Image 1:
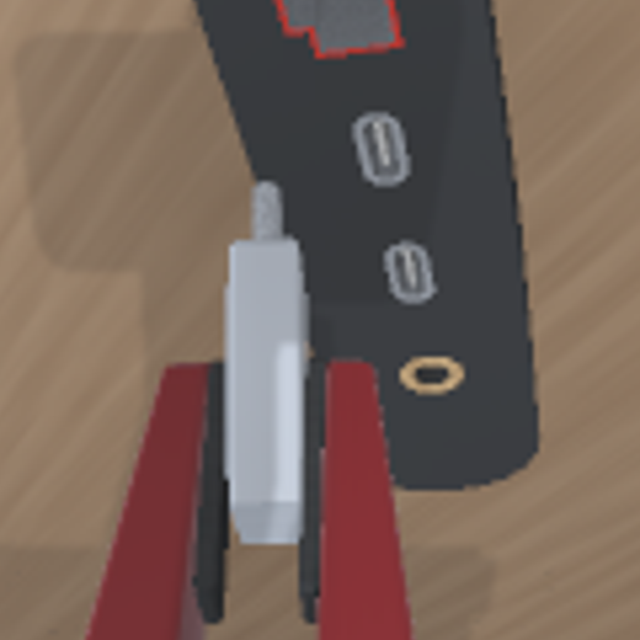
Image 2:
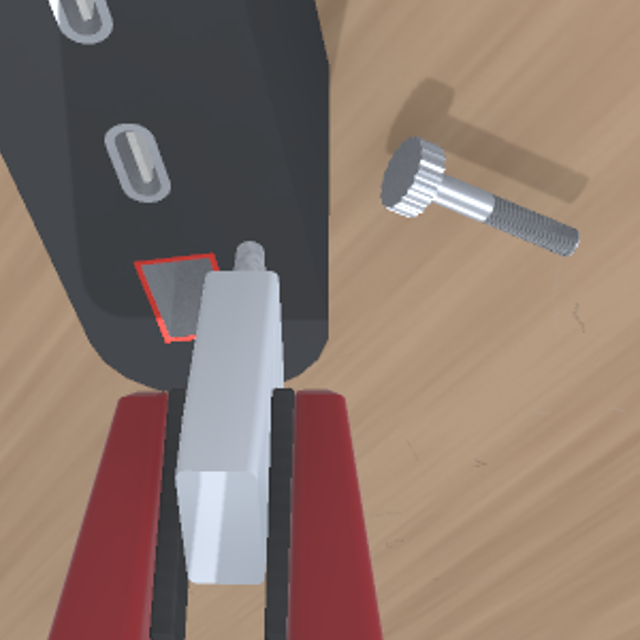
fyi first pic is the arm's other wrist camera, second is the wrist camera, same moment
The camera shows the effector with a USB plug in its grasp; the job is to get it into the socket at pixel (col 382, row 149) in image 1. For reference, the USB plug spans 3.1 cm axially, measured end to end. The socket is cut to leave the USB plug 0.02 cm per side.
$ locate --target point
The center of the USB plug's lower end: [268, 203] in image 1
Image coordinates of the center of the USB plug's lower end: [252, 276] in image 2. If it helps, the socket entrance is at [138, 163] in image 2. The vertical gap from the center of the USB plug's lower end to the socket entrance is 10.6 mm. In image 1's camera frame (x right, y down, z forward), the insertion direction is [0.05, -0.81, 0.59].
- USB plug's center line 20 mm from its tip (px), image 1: [269, 401]
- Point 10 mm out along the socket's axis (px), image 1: [383, 225]
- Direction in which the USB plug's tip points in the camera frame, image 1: [0.00, -0.91, 0.41]
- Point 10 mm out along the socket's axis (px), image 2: [129, 243]
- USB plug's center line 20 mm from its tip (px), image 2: [233, 427]
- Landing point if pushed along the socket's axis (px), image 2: [256, 191]
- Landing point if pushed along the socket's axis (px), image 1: [272, 123]

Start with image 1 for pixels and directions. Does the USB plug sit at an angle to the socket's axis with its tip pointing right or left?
Left

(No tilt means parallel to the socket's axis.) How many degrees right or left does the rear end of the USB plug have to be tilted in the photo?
2° left.

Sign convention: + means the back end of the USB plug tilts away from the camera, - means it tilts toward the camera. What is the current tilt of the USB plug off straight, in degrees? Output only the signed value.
+12

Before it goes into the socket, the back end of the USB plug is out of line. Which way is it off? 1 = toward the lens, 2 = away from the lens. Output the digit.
2

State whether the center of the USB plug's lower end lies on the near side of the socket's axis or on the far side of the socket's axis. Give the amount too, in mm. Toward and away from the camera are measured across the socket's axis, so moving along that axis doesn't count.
3.6 mm to the near side

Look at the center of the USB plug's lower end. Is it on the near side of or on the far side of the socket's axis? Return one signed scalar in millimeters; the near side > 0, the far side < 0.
3.6

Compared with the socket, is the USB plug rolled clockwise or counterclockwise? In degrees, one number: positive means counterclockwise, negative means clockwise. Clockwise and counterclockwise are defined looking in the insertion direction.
-8

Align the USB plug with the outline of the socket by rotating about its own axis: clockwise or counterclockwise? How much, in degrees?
8° counterclockwise

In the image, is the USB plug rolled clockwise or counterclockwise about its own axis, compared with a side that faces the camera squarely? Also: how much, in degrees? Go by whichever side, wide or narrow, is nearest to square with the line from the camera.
4° counterclockwise
